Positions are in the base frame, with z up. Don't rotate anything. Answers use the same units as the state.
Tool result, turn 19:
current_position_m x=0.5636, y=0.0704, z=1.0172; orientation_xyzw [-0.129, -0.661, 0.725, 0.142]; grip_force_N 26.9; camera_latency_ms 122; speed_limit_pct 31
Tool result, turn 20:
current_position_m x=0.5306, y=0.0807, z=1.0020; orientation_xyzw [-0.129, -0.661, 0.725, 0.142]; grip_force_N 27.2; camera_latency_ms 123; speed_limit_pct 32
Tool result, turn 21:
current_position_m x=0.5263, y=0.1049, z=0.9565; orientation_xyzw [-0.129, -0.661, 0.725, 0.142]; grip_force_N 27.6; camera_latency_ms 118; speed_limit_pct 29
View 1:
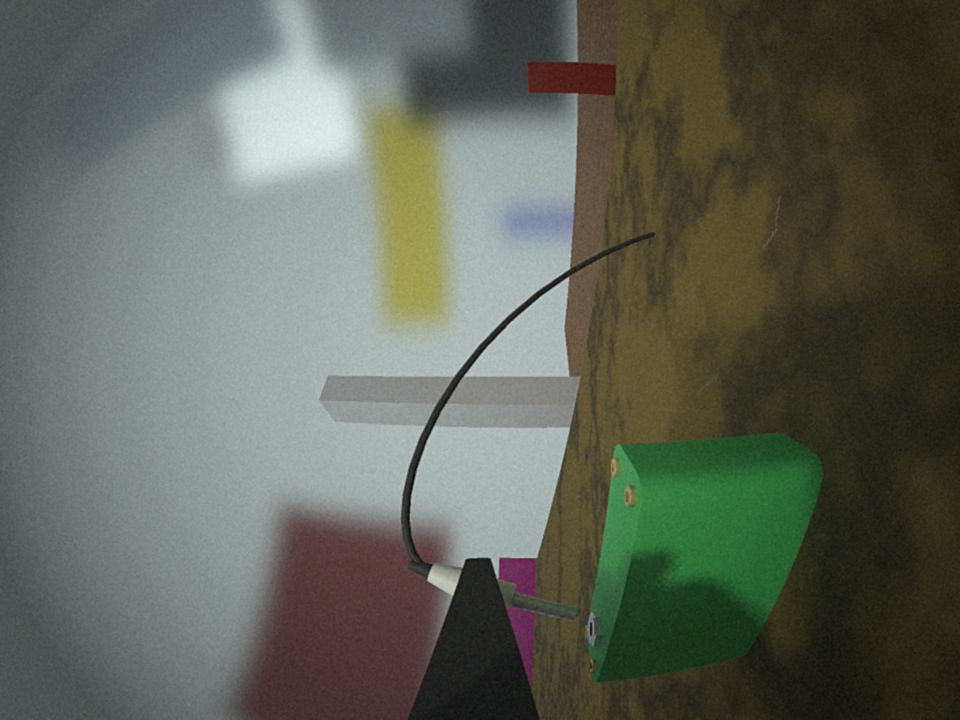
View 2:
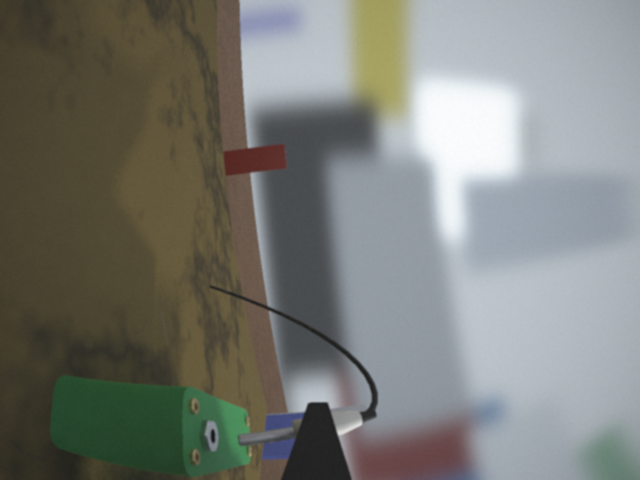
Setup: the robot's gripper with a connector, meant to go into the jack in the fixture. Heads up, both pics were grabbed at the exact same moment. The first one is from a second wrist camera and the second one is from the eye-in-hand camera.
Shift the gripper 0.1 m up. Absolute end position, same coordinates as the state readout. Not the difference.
x=0.5263, y=0.1049, z=1.0565
